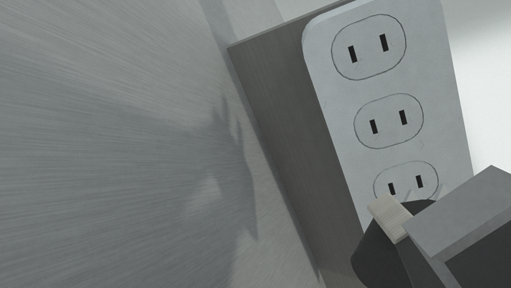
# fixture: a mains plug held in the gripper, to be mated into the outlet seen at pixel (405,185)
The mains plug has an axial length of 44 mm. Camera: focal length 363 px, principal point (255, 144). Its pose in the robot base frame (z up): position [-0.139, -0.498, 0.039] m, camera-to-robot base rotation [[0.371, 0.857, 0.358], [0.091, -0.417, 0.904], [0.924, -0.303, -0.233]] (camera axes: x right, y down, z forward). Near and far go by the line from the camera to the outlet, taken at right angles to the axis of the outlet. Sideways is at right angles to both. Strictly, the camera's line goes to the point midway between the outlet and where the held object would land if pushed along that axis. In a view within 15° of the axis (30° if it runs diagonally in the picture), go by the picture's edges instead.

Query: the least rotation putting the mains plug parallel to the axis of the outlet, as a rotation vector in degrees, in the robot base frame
[-32, 0, 0]
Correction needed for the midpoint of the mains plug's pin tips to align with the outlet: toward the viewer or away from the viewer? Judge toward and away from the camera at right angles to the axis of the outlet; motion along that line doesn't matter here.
Away
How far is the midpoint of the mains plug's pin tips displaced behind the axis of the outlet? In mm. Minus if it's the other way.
-10.3
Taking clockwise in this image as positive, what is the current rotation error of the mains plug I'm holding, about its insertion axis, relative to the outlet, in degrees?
-16°
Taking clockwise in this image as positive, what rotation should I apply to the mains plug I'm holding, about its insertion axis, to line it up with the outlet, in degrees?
+16°
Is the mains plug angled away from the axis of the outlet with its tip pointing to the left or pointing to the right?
Right
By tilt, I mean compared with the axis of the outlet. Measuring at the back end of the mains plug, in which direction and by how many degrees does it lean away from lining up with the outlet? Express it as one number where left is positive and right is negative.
+32°
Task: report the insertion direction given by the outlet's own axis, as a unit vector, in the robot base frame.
[0.00, 1.00, 0.00]
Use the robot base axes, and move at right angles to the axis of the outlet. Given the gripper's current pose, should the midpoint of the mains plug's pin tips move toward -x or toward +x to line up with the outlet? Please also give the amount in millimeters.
+x, 11.6 mm
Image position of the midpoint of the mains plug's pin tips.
(429, 192)
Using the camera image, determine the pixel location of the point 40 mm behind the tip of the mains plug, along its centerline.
(396, 267)
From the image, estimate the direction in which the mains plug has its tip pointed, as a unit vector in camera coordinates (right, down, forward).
[0.57, -0.51, 0.64]
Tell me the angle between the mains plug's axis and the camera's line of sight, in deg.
41°
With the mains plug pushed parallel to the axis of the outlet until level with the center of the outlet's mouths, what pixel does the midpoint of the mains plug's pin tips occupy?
(410, 161)
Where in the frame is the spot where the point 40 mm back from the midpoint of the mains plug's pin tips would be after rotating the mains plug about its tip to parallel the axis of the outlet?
(477, 266)
